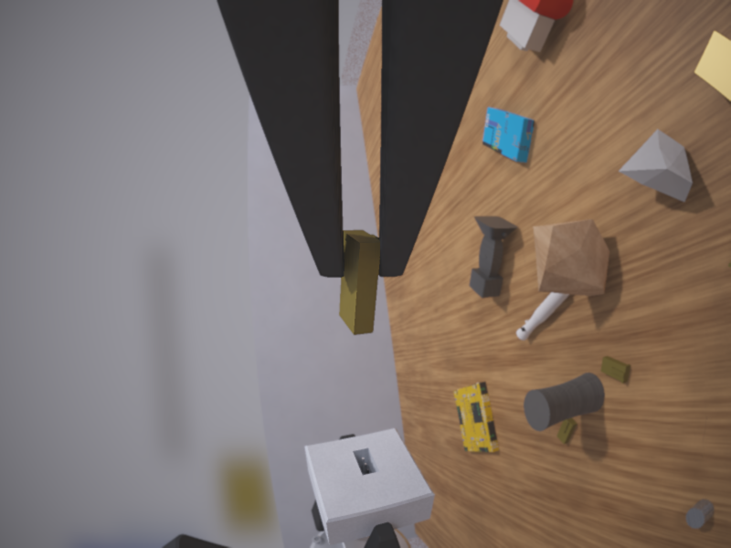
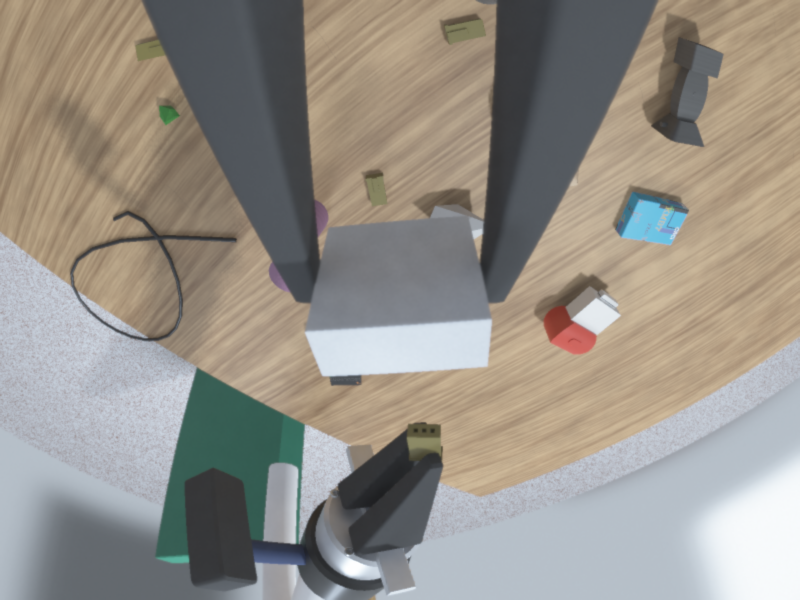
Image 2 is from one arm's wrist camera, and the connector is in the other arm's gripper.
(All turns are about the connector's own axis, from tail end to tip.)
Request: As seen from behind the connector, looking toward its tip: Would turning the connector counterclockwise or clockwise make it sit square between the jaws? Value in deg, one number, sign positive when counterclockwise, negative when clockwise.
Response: -21
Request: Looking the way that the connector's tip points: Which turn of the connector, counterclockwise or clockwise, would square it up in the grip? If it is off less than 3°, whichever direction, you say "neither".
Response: clockwise
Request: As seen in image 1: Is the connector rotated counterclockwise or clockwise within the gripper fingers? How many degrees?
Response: counterclockwise, 21°
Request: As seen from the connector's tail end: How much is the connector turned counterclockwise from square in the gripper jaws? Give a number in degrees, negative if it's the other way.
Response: 21
